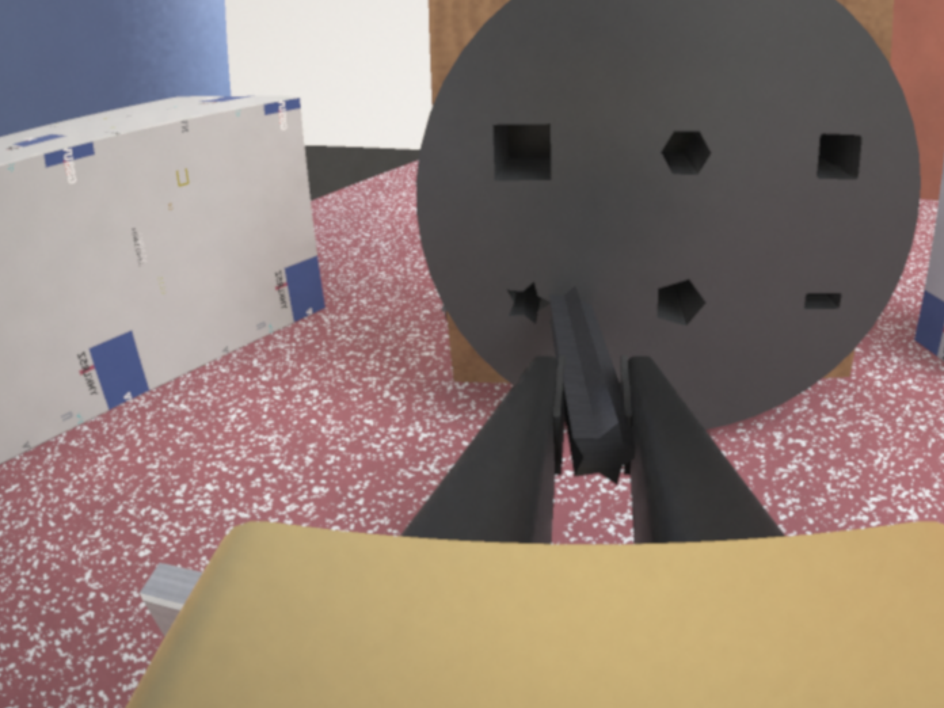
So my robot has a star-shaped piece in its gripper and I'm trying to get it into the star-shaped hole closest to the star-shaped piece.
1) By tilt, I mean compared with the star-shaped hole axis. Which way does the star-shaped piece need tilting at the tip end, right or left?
Right
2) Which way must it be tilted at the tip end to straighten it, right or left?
right
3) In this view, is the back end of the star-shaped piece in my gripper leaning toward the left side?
No
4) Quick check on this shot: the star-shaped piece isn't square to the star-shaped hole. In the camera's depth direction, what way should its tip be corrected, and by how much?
Toward the camera, 7°
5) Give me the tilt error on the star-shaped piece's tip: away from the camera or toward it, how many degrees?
Away from the camera, 7°
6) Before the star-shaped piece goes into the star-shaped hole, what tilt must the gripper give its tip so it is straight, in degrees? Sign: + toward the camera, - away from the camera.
+7°
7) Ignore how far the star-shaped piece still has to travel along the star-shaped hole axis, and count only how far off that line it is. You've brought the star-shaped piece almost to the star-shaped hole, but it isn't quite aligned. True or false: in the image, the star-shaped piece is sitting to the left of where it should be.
False
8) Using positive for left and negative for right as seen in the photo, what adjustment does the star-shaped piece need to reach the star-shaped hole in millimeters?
+10.0 mm
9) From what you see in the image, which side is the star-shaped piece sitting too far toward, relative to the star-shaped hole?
The right
